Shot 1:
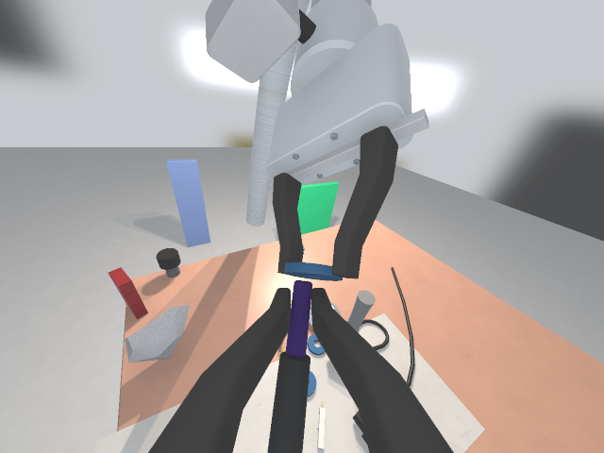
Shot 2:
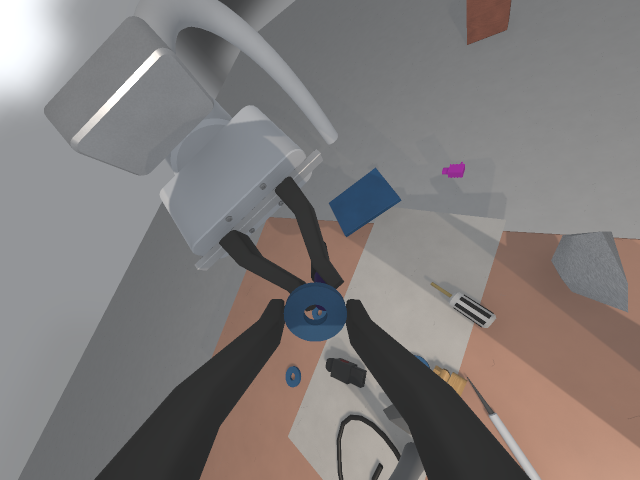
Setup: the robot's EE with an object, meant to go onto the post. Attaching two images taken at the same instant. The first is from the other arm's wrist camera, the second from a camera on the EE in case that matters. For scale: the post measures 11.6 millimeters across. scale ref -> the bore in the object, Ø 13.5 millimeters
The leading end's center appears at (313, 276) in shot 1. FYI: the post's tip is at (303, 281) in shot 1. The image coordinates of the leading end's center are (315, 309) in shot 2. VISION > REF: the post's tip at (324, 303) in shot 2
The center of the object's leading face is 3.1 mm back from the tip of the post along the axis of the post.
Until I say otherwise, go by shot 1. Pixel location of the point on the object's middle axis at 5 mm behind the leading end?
(313, 268)
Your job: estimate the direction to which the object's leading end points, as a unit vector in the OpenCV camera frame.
[-0.12, 0.95, -0.29]
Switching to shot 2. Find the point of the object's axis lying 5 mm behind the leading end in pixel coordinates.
(315, 314)
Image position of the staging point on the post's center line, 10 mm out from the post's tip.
(325, 313)
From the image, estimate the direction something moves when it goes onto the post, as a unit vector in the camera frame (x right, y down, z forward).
[-0.03, -0.29, 0.96]
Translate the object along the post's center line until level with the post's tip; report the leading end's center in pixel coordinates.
(315, 306)
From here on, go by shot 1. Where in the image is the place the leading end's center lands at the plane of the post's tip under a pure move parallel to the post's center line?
(312, 282)
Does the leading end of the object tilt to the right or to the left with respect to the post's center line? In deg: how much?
0°
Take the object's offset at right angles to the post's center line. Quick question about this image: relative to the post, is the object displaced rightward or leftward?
It's displaced rightward.
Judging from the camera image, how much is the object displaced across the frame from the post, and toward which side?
5.6 mm toward the right
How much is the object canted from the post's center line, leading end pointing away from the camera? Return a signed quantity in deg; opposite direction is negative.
1
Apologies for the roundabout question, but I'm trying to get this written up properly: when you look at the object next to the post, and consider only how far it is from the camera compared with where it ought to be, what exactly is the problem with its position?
It's too close to the camera
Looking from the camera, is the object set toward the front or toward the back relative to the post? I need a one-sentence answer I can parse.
It is set toward the front.
